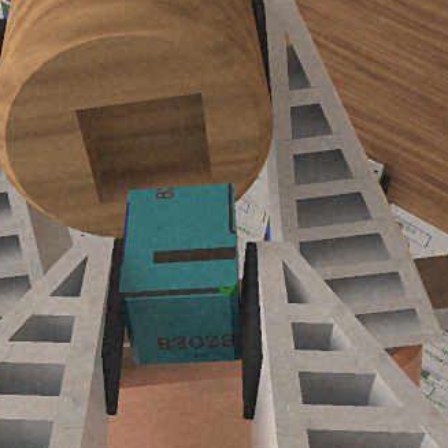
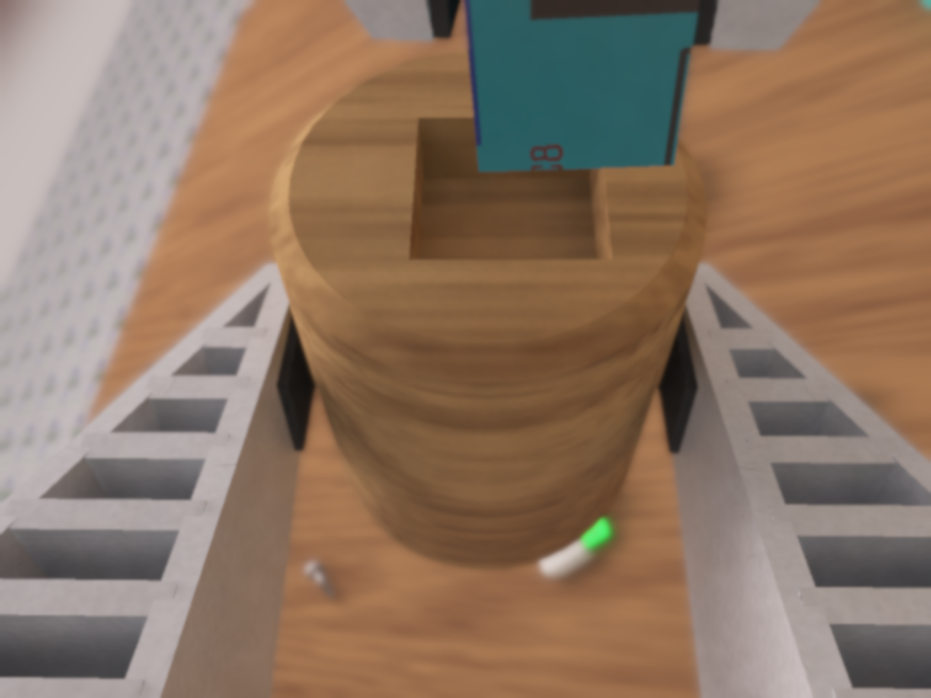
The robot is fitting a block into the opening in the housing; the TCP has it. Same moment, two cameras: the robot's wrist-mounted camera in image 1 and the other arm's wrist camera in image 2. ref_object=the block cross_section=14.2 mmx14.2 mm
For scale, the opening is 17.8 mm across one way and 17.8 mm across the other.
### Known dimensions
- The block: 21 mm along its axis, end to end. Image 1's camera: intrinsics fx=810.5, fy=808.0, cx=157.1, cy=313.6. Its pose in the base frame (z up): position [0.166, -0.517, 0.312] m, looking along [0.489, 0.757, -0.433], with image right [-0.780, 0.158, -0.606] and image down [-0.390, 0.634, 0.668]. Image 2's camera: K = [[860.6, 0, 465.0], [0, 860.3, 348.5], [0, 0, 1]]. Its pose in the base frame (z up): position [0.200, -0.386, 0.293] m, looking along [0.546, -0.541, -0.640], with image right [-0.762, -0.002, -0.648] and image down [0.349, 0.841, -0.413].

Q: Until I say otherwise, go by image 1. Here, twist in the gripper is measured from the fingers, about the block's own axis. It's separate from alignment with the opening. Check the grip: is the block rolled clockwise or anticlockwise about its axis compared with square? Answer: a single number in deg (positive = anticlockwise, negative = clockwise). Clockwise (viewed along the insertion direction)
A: 7
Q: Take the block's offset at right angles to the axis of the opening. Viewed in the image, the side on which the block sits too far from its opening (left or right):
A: Right
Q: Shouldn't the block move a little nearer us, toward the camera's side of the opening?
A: Yes
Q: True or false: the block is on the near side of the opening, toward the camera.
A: False
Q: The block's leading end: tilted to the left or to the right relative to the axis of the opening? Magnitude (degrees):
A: 4 degrees right
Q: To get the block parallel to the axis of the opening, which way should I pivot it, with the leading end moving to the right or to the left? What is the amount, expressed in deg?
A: 4 degrees left
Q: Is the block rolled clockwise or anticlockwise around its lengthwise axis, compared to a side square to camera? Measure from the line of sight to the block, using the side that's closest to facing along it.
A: anticlockwise
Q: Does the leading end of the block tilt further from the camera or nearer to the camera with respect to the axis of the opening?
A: further
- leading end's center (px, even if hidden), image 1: (185, 222)
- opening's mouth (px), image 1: (147, 151)
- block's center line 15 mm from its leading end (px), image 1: (183, 299)
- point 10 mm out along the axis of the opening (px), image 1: (148, 197)
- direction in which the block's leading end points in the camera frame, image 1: [0.04, -0.74, 0.67]
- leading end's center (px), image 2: (572, 114)
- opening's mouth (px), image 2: (509, 184)
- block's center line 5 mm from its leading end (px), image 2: (573, 61)
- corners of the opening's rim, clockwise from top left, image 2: (418, 118), (598, 117), (612, 259), (409, 259)
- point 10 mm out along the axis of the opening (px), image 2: (512, 100)
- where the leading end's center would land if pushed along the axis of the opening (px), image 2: (560, 215)
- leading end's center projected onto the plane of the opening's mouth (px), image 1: (181, 167)
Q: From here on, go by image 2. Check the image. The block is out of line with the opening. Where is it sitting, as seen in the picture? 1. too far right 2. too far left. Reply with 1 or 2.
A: 1
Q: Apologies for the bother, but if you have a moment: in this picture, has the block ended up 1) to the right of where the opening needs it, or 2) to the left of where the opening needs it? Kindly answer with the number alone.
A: 1
